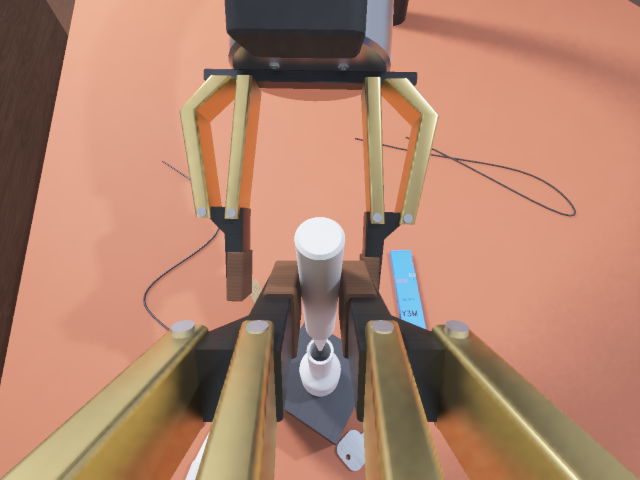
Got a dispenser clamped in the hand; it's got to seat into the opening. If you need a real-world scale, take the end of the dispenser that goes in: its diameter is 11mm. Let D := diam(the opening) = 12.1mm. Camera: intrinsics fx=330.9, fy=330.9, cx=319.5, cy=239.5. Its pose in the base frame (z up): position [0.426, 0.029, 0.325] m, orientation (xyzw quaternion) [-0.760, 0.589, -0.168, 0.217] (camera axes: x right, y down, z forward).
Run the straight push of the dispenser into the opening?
Yes. It's lined up and straight, so guide it straight in.
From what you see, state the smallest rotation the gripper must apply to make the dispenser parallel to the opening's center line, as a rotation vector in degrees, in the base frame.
[0, 0, 0]
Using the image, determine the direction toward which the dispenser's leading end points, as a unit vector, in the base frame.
[0.00, 0.00, -1.00]
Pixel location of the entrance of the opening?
[320, 350]
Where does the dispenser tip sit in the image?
[320, 349]
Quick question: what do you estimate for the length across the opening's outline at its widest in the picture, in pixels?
22
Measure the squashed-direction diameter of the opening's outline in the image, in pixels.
21
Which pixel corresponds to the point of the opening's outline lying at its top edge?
[320, 339]
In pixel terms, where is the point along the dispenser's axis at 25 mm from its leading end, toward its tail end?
[320, 336]
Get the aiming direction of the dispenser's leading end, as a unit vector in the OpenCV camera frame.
[0.00, 0.53, 0.85]
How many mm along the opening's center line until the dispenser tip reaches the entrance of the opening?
Hard to tell when looking along the axis: probably 0 to 18 mm. A side view would settle it.
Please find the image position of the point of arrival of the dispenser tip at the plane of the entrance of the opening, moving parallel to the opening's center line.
[320, 350]
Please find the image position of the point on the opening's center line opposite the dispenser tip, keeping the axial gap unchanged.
[320, 349]
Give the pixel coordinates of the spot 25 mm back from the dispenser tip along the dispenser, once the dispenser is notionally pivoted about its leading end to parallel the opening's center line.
[320, 336]
